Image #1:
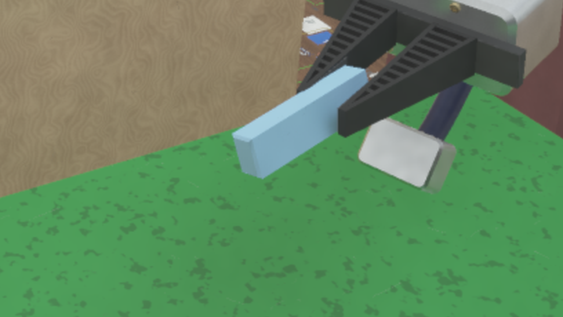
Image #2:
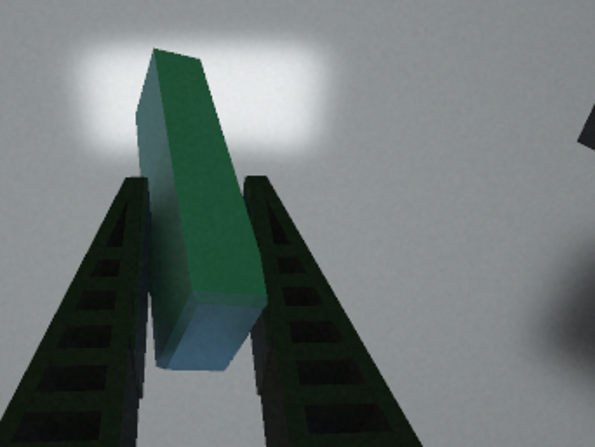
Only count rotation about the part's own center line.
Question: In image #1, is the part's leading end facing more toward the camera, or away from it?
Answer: toward
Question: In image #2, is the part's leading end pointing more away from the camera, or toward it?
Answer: away
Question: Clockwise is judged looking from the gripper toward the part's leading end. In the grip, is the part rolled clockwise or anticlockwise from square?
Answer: clockwise
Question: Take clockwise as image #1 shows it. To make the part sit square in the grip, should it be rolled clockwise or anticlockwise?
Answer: clockwise
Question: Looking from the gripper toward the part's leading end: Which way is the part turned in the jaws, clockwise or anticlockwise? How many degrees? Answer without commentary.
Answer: clockwise, 17.4°
